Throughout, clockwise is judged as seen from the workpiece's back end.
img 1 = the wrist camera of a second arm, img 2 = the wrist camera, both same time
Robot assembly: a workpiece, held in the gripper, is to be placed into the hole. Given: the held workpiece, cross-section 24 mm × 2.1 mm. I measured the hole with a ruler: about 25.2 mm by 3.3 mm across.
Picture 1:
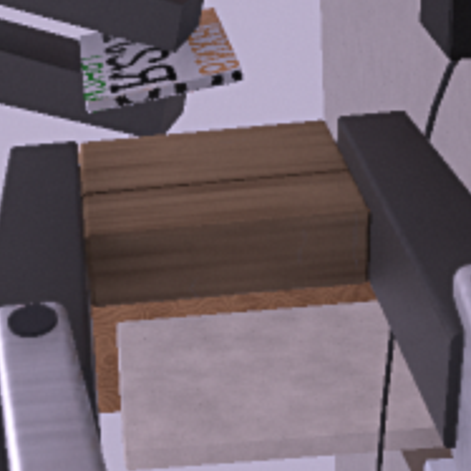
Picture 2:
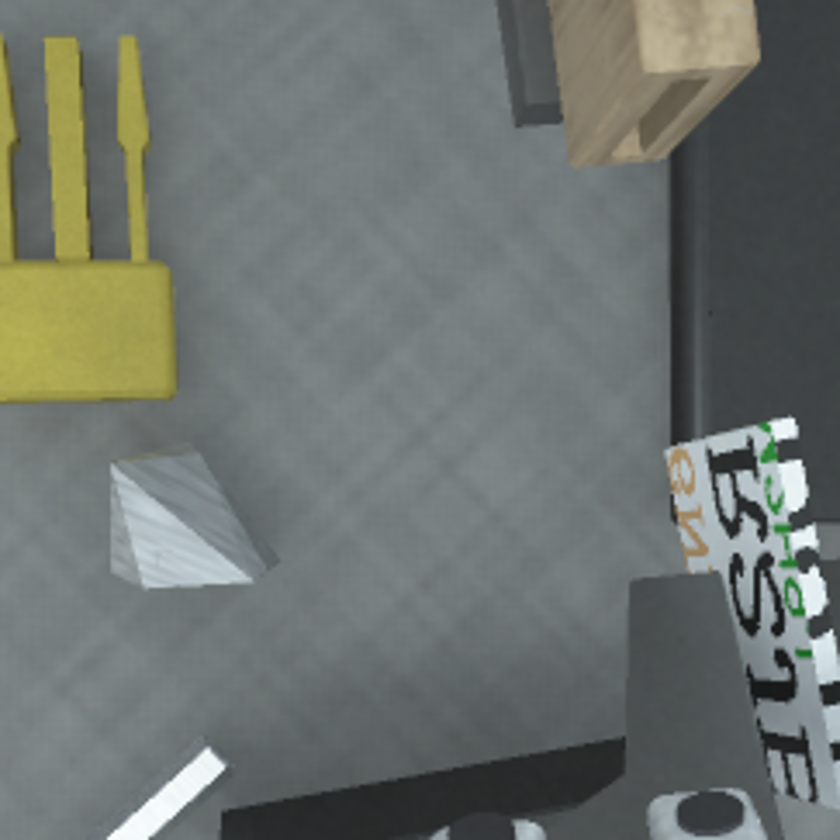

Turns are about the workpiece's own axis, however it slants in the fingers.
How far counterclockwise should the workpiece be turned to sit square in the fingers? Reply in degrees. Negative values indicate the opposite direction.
+18.7
